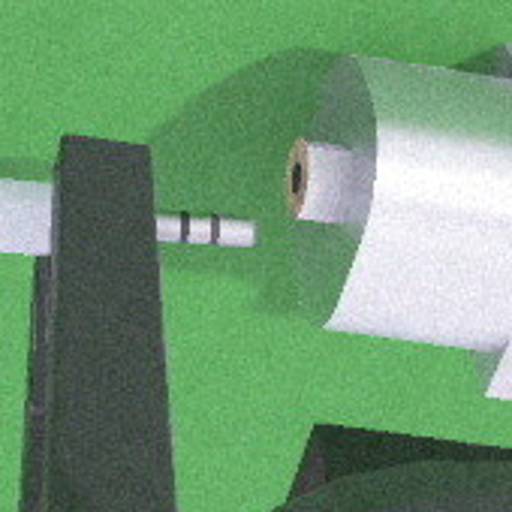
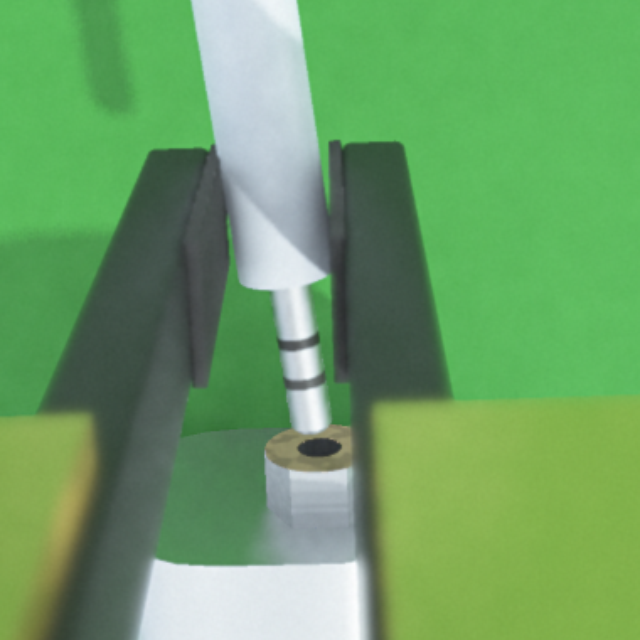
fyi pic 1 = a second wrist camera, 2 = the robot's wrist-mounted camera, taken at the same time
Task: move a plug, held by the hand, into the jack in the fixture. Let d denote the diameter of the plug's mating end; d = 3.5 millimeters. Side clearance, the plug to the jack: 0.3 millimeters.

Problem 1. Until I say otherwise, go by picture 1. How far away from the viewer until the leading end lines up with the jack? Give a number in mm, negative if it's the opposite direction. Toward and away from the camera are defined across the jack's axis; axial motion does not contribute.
+8.1
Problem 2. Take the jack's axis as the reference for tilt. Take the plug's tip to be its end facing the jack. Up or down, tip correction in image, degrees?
Down 5°
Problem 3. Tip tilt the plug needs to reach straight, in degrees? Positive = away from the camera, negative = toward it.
+4°
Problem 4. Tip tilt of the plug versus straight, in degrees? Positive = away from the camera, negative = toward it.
-4°
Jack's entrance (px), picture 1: (296, 177)
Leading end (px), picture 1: (253, 231)
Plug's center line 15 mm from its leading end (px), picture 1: (125, 223)
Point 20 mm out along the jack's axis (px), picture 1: (140, 154)
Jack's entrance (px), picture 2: (319, 447)
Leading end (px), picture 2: (312, 428)
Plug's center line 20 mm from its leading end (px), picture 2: (276, 202)
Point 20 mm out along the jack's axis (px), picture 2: (311, 241)
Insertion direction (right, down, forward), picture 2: [0.03, 0.96, 0.27]
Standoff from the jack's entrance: 6.9 mm
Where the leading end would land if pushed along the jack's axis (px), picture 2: (315, 502)
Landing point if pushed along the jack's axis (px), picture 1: (310, 239)
